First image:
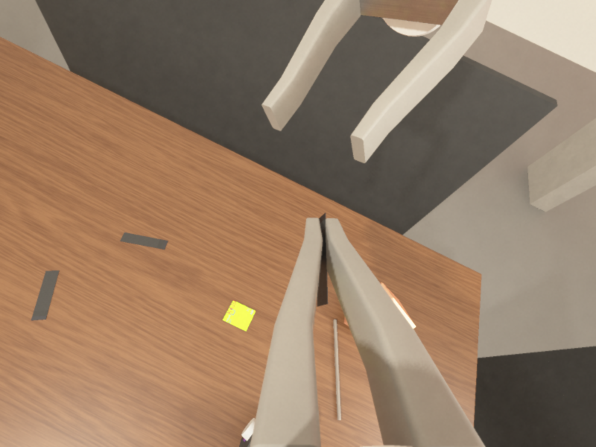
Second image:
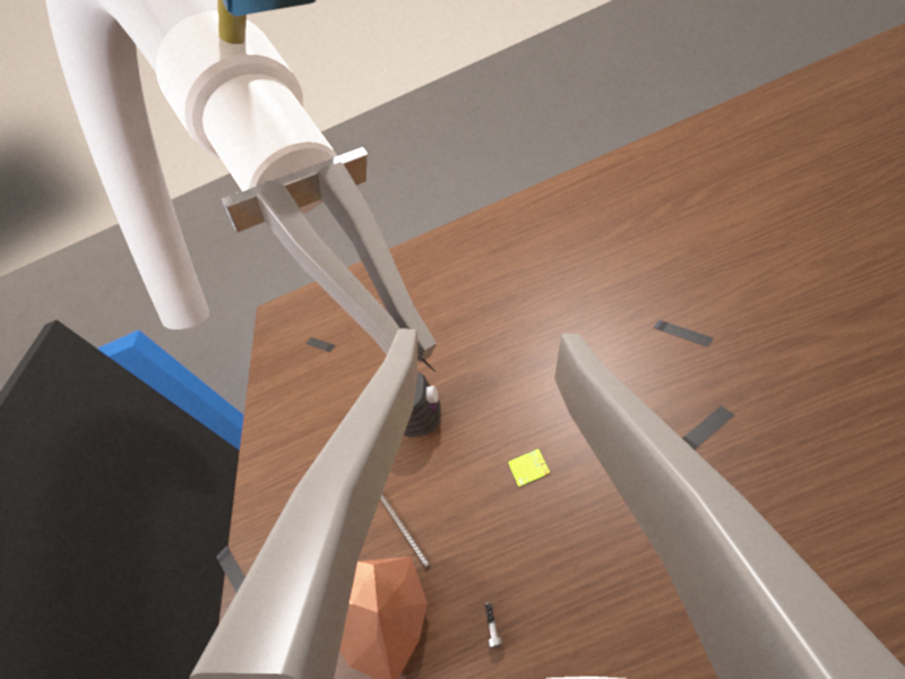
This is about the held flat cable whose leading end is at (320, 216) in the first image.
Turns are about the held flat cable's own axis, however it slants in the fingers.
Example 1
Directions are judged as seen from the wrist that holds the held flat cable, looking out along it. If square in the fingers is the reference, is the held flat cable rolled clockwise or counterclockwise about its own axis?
clockwise
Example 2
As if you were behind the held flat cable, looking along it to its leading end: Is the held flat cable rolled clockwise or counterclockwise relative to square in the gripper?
clockwise
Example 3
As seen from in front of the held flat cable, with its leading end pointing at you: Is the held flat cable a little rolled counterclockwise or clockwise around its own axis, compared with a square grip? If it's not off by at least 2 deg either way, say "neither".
counterclockwise
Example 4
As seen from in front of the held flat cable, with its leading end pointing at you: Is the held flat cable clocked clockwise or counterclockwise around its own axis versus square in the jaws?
counterclockwise
